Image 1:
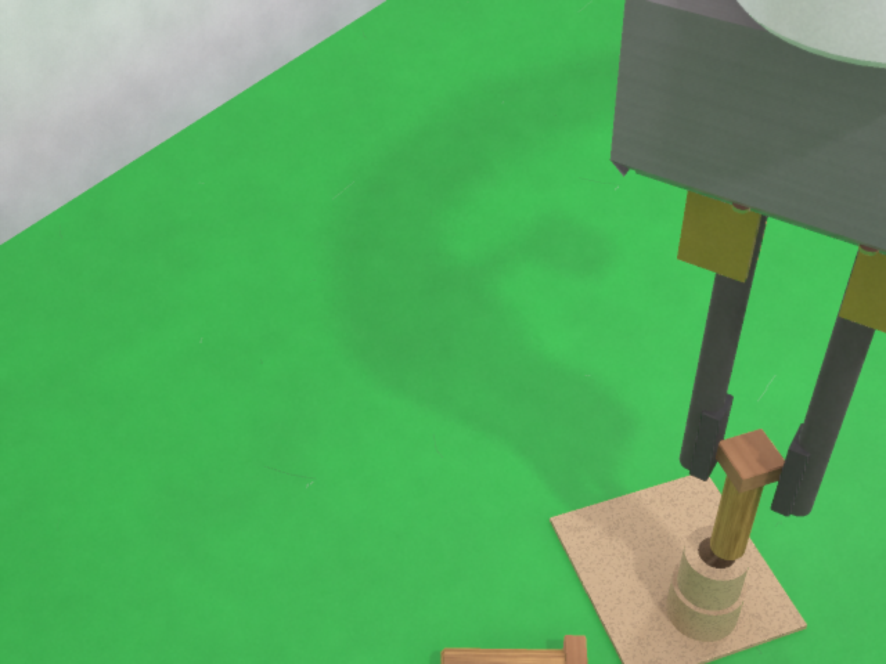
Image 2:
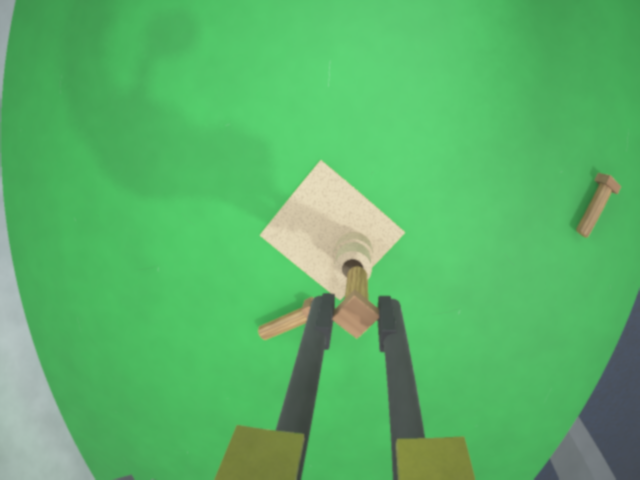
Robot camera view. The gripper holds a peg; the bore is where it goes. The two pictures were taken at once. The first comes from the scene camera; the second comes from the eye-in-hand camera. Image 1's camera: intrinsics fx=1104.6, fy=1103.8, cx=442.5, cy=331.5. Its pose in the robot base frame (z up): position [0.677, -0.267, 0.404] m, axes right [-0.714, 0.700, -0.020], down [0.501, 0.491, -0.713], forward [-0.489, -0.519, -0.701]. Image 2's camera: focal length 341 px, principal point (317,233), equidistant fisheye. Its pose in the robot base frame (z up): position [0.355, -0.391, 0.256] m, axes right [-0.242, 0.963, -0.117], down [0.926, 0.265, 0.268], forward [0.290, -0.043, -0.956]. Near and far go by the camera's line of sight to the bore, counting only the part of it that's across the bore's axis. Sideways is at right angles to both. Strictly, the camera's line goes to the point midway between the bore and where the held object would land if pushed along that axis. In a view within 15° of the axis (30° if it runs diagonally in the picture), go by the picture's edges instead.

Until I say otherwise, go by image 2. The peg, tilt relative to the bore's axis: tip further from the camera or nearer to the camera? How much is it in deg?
0 degrees

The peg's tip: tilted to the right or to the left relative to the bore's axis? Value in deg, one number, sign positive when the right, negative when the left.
0

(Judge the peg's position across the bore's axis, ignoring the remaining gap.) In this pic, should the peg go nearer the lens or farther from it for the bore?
Nearer

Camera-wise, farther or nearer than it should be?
Farther
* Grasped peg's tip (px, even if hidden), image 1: (727,547)
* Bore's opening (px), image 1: (717,552)
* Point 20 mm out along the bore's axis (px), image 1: (725,521)
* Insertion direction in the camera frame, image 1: [0.02, 0.71, 0.70]
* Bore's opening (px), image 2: (352,269)
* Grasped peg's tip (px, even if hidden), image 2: (357,275)
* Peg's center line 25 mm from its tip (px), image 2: (356,291)
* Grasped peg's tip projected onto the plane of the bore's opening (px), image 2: (357,271)
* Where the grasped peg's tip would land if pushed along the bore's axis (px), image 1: (724,558)

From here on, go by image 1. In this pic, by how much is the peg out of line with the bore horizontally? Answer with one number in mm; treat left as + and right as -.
-3.0 mm
